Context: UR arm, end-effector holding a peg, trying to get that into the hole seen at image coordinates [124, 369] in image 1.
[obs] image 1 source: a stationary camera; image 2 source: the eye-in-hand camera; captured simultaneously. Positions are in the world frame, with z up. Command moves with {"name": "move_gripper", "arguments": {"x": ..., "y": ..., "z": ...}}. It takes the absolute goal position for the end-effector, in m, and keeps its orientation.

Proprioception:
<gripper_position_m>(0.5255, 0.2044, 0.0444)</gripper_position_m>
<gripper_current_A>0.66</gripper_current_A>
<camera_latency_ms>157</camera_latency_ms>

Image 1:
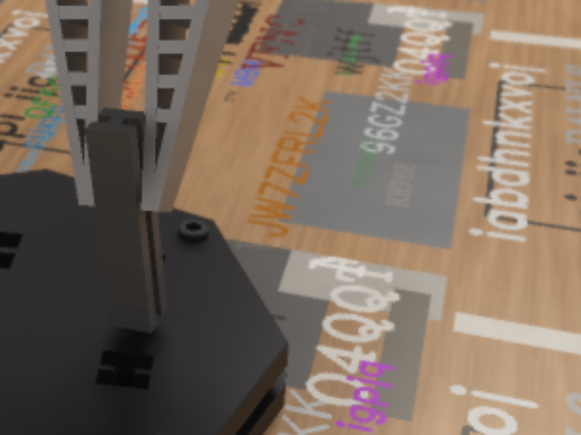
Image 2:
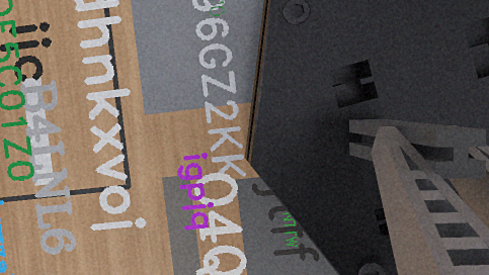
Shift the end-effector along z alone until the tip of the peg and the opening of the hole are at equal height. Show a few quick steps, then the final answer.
Now at (0.5255, 0.2044, 0.0444)
Move by (0.0000, 0.0000, -0.0027)
x: 0.5255 + 0.0000 = 0.5255
y: 0.2044 + 0.0000 = 0.2044
z: 0.0444 - 0.0027 = 0.0417
Final answer: {"name": "move_gripper", "arguments": {"x": 0.5255, "y": 0.2044, "z": 0.0417}}
